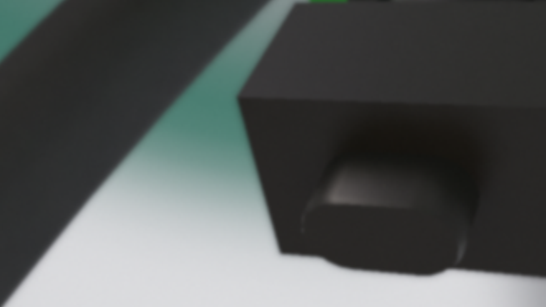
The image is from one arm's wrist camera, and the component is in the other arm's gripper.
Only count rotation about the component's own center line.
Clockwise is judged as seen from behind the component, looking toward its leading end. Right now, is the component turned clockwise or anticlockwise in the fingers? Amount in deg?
Anticlockwise, 9°
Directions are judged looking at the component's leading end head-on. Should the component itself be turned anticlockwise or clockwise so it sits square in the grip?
Anticlockwise
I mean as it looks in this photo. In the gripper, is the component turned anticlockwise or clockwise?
Clockwise
